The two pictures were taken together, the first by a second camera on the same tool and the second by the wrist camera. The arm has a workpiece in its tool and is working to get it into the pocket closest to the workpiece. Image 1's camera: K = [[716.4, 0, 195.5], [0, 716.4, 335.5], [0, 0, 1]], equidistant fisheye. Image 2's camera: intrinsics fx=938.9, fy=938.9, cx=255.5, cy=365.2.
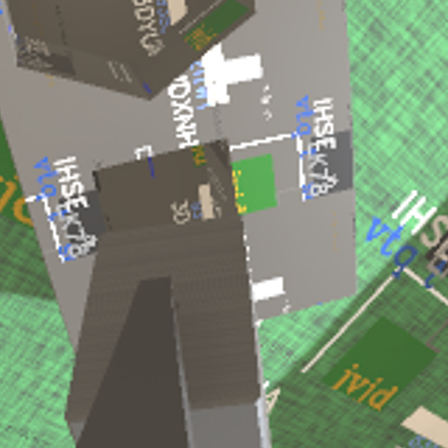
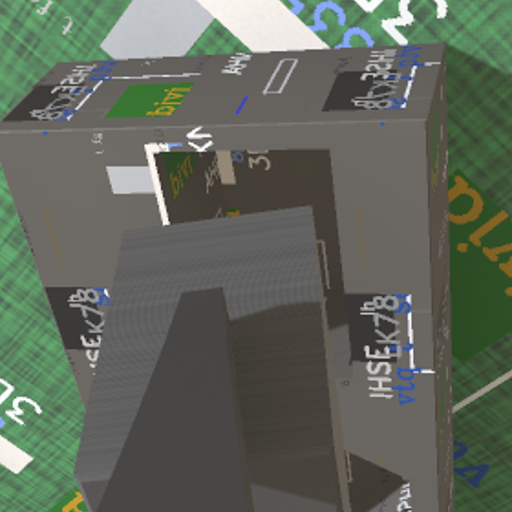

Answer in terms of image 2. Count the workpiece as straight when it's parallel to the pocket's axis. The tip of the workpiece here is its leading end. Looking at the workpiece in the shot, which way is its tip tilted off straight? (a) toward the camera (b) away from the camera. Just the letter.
b
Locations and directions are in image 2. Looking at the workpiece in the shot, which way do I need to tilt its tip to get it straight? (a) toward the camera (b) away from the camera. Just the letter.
a
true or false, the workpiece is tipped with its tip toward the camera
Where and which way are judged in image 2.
false
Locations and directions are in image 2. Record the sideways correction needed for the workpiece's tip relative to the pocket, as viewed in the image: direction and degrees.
Right, 13°
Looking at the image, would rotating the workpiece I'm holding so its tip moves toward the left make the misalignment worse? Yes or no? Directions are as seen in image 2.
Yes
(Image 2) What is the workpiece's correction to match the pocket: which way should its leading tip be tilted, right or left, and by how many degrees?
Right, 13 degrees
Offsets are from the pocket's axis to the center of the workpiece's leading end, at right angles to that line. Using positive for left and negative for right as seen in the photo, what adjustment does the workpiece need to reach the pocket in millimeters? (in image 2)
+2.0 mm
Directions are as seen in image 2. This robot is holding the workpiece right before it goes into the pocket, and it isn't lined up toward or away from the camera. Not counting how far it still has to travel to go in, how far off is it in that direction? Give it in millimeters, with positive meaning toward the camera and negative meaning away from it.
+4.9 mm
